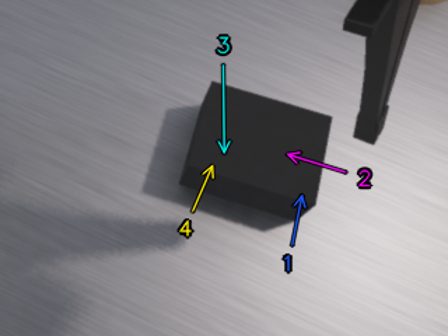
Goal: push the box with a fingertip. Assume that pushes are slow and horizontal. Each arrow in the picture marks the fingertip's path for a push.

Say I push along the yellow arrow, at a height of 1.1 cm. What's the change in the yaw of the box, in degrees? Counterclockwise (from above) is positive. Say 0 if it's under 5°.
-23
